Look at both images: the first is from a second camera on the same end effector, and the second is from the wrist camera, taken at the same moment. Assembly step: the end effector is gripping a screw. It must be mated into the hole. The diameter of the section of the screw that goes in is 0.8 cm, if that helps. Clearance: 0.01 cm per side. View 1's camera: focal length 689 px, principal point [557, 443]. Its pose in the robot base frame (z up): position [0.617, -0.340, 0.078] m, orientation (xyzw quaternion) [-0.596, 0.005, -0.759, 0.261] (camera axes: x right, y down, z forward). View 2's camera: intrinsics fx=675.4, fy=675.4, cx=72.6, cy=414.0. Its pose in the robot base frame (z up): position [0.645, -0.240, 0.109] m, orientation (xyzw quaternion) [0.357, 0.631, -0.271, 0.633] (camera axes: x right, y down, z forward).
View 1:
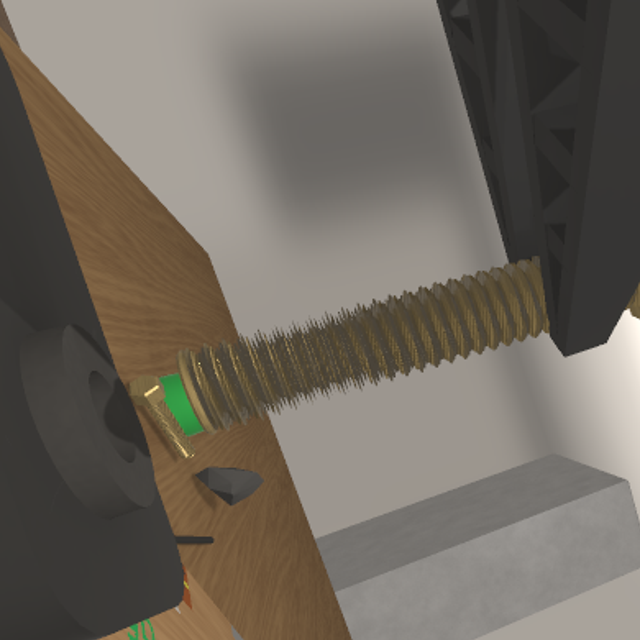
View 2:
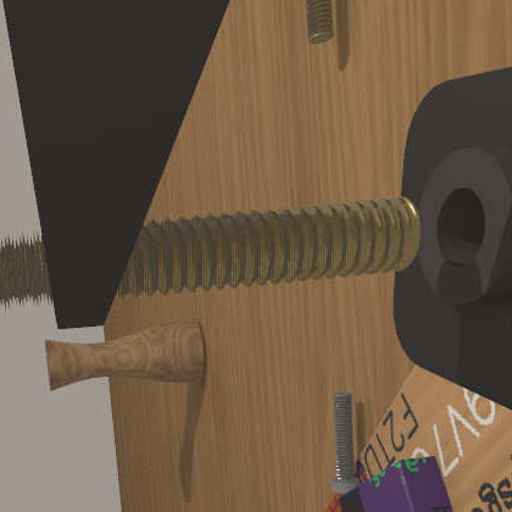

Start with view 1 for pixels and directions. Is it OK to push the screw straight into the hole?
Yes. It's lined up and straight, so push it straight in.
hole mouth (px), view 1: [113, 417]
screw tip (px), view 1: [193, 394]
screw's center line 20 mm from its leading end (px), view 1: [413, 331]
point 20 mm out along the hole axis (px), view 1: [346, 350]
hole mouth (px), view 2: [459, 227]
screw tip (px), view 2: [401, 233]
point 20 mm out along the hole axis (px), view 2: [278, 245]
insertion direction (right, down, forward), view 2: [0.99, -0.11, 0.05]
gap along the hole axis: 0.64 cm
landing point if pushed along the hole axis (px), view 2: [459, 228]
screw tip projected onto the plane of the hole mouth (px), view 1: [113, 416]
